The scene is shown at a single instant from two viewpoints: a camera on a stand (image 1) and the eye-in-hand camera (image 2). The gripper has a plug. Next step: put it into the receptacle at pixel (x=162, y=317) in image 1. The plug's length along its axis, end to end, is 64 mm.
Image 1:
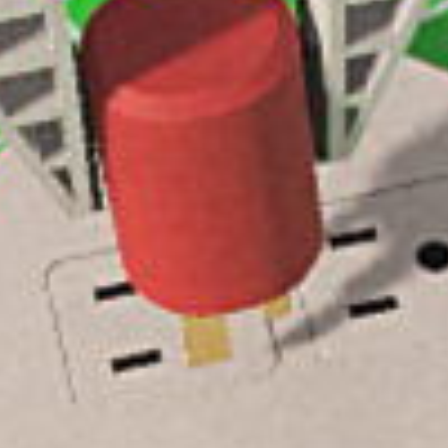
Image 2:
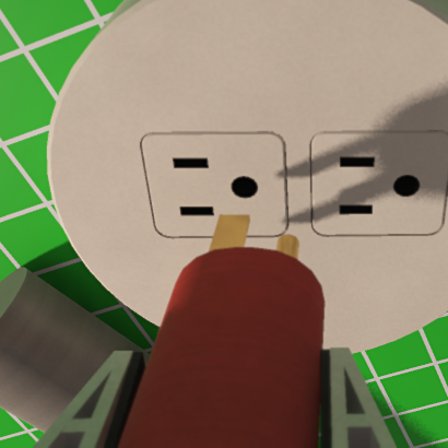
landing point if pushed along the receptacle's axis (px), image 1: [239, 349]

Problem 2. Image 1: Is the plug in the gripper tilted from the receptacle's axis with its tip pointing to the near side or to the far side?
near side

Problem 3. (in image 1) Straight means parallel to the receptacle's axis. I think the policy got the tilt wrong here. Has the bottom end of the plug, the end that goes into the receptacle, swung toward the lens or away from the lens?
toward
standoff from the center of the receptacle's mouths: 8.5 mm
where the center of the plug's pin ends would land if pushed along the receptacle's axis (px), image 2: [263, 217]

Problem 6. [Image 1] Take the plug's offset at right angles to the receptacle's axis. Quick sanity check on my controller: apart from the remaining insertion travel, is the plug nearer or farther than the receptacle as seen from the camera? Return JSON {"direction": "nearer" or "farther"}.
{"direction": "nearer"}

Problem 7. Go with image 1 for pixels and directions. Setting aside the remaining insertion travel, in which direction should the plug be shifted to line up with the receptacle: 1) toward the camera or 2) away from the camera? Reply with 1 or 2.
2
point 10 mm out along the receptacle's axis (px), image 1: [157, 279]
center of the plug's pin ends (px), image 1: [236, 317]

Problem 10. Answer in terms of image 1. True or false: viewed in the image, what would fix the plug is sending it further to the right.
False
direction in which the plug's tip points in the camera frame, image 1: [0.02, 0.63, 0.77]

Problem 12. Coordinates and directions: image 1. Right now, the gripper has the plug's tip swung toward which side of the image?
Right

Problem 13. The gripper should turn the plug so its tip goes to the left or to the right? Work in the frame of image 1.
So the tip goes to the left.
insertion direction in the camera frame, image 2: [-0.03, -0.53, 0.85]
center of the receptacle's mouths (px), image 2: [217, 187]
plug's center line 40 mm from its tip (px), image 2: [232, 390]
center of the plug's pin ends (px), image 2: [261, 241]
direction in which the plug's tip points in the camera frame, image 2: [0.01, -0.48, 0.88]
